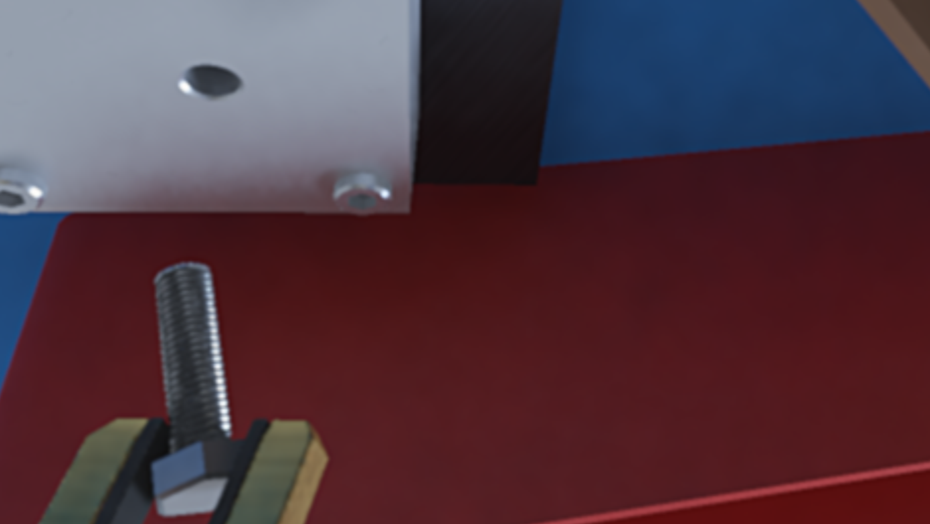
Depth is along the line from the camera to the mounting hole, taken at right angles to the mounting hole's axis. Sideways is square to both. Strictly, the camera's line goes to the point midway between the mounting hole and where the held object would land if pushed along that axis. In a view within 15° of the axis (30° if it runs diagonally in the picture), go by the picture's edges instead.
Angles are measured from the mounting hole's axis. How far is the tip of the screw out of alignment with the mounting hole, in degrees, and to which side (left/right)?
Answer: 15 degrees, left
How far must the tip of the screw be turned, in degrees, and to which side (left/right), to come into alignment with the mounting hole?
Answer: 15 degrees, right
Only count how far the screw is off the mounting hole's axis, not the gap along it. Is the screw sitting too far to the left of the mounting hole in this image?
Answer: No
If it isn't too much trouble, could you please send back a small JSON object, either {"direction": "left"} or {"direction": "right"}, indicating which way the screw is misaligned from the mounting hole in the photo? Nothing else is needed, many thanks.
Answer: {"direction": "right"}
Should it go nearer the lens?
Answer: Yes
